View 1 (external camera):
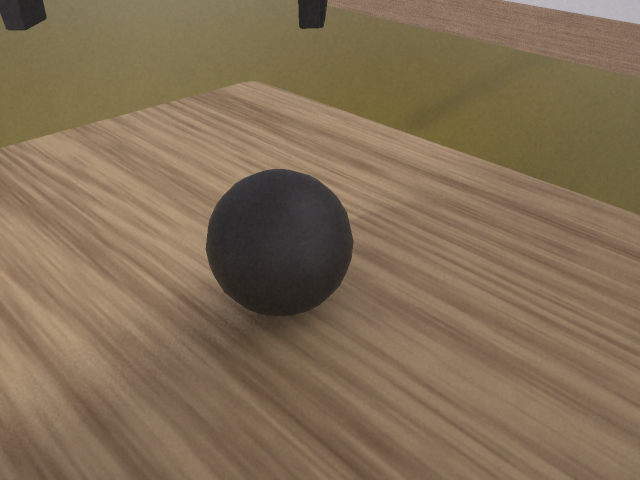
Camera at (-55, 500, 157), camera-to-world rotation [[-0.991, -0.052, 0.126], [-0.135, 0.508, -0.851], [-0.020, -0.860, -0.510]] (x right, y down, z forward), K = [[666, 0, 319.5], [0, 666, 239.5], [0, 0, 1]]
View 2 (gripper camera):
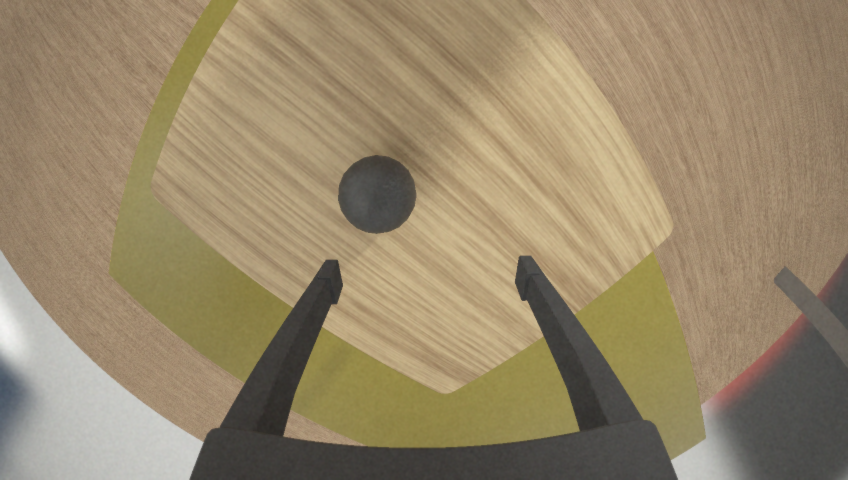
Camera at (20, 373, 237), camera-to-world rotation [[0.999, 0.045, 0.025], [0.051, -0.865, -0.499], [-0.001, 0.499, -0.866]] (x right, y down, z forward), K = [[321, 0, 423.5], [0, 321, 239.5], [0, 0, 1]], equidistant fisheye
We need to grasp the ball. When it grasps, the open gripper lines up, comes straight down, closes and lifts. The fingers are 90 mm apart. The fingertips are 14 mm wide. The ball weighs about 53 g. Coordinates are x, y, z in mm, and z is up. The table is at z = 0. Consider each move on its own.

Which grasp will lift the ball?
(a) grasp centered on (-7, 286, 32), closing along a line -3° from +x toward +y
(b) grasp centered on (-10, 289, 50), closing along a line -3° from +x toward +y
(a)

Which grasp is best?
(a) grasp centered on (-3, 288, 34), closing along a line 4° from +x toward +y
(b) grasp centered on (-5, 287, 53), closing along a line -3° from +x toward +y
(a)

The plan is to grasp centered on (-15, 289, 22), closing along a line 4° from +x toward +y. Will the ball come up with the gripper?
Yes.

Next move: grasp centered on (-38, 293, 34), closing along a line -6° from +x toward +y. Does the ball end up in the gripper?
No

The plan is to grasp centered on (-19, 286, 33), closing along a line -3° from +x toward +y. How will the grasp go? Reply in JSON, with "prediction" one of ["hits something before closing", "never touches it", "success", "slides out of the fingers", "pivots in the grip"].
{"prediction": "success"}

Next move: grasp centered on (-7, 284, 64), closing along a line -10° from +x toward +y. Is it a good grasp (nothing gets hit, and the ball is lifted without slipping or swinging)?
No

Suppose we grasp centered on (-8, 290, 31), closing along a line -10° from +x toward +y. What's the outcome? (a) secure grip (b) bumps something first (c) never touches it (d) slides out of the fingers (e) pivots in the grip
a

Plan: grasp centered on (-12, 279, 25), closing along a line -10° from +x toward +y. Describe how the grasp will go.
It's held firmly, and lifts cleanly.
